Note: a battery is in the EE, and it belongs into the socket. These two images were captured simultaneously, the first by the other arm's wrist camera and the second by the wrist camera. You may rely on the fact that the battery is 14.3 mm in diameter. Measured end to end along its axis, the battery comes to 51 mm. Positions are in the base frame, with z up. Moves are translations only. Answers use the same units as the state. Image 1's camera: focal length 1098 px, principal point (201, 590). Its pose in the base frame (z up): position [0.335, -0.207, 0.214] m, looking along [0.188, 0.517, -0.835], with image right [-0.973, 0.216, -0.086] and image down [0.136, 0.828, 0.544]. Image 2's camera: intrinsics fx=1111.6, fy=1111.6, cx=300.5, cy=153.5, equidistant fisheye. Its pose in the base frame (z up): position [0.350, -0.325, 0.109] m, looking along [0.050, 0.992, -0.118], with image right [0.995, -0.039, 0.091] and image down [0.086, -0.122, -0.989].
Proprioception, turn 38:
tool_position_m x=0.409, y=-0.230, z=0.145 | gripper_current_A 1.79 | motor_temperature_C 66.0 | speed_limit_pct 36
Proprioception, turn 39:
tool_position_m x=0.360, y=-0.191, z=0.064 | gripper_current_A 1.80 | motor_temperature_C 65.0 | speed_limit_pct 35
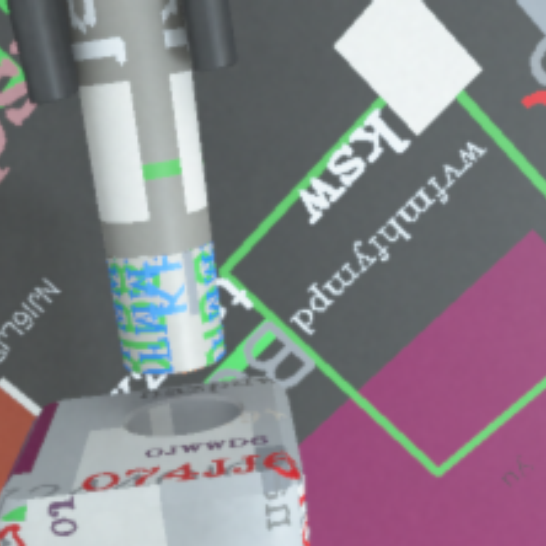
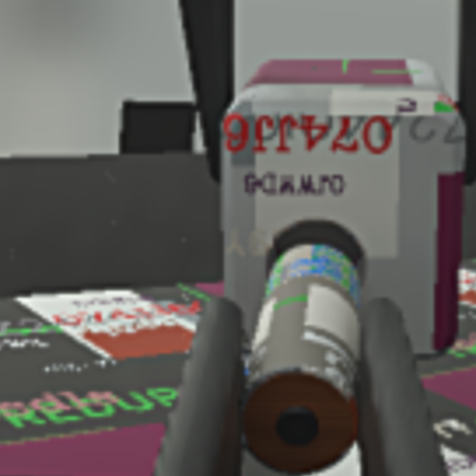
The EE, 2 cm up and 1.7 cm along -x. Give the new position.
x=0.343, y=-0.191, z=0.084

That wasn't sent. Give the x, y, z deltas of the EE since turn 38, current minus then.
x=-0.049, y=0.039, z=-0.081

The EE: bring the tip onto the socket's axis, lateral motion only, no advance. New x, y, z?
x=0.360, y=-0.191, z=0.064
